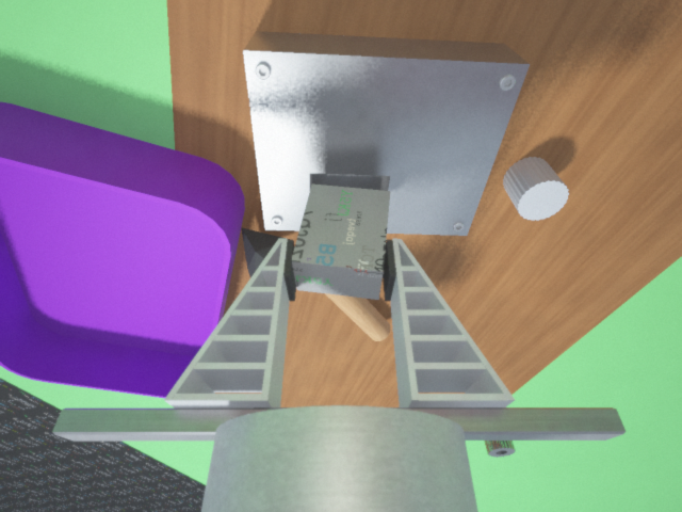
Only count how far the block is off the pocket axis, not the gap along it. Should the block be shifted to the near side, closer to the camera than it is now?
No

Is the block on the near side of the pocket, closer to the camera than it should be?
Yes

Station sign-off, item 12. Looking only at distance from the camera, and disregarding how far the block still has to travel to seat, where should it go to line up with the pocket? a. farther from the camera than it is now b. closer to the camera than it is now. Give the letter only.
a

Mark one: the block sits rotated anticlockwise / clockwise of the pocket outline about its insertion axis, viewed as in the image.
anticlockwise

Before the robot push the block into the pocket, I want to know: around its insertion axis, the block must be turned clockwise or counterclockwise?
Clockwise

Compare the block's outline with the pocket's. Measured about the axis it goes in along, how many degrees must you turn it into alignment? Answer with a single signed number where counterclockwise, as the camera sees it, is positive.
-2.5 degrees

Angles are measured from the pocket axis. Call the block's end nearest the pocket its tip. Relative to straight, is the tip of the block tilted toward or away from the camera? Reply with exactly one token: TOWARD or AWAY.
TOWARD

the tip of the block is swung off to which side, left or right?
right

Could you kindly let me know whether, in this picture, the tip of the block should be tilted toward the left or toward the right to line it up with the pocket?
The tip should be tilted toward the left.
